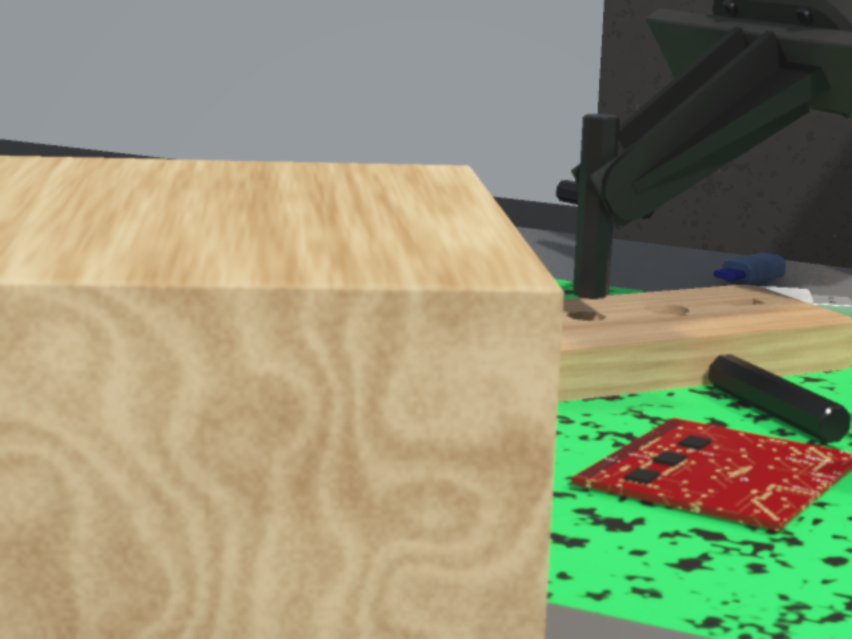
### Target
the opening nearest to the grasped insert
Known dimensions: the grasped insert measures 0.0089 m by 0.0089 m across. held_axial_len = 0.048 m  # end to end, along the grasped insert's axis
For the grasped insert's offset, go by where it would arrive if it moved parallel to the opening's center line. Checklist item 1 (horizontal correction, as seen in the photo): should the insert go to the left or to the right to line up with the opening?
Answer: Left
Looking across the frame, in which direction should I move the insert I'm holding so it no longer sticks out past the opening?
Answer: To the left.
